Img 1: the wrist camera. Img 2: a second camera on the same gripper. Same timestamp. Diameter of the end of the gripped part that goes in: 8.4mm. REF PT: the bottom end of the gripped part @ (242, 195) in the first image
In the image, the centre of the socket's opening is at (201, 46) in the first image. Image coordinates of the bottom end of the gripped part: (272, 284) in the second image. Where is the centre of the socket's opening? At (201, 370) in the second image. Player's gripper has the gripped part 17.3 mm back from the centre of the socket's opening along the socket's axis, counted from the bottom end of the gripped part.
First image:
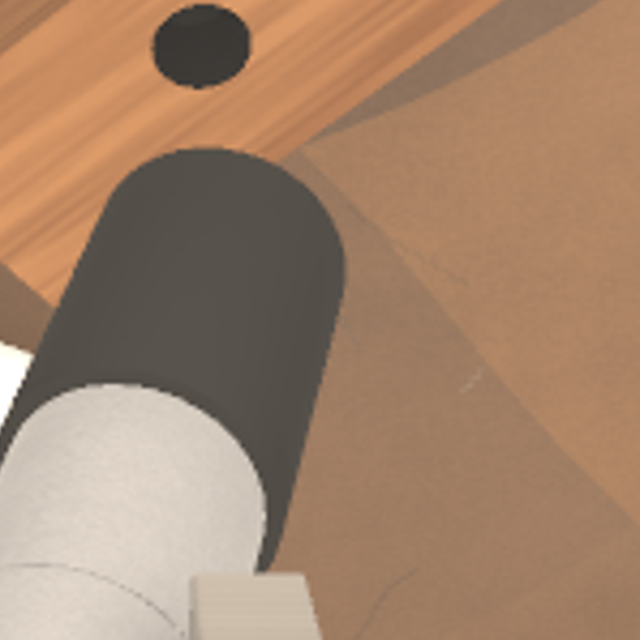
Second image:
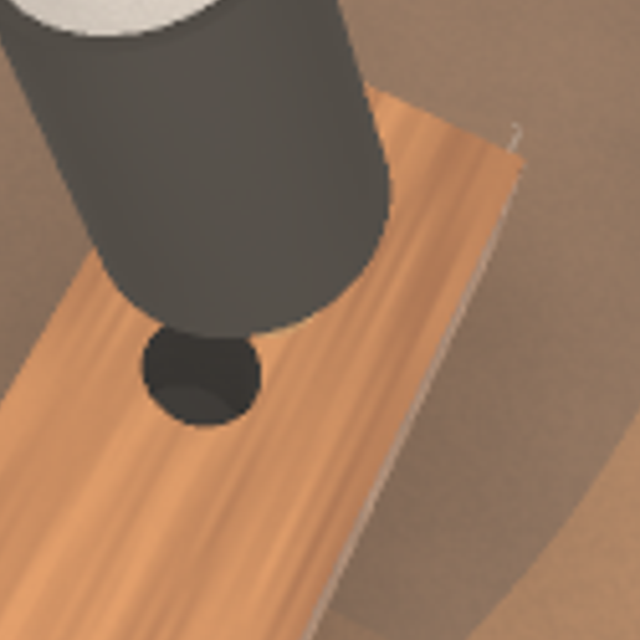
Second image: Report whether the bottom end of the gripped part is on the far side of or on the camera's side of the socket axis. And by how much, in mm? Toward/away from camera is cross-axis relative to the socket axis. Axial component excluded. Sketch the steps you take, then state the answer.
The second image: tip at (272, 284), socket at (201, 370)
The first image: tip at (242, 195), socket at (201, 46)
Let g be the gap along the axis, d the offset away from the second image's camera, and s the offset to the right in the second image
s ≈ 3.4 mm
In the second image it looks 6.7 mm out along the axis: 0.48 g + 0.87 d - 0.01 s = 6.7
In the first image it looks 12.7 mm out along the axis: 0.55 g - 0.57 d + 0.61 s = 12.7
Solving: g = 17.4 mm, d = -1.9 mm
Answer: Camera's side, 1.9 mm
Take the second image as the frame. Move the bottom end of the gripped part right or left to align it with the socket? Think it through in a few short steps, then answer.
Tip at (272, 284), socket at (201, 370)
Gap along the axis ≈ 17.3 mm
Pushed straight in, it lands at (241, 406)
Its miss has a component of 46.7 px right
Scale that way ≈ 13.91 px/mm
Offset = 46.7 / 13.91 = 3.4 mm
Answer: Left
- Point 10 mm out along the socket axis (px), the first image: (214, 110)
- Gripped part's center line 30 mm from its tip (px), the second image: (175, 30)
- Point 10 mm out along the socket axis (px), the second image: (217, 300)
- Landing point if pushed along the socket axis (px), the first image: (218, 79)
